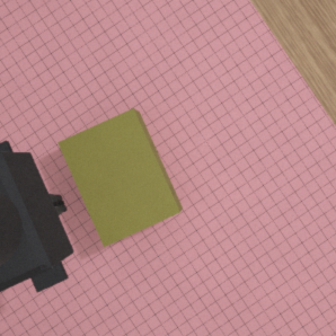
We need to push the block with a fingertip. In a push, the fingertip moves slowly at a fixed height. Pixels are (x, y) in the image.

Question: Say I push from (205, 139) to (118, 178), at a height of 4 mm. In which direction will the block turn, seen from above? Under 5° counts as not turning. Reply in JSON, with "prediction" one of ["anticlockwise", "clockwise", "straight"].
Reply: {"prediction": "straight"}
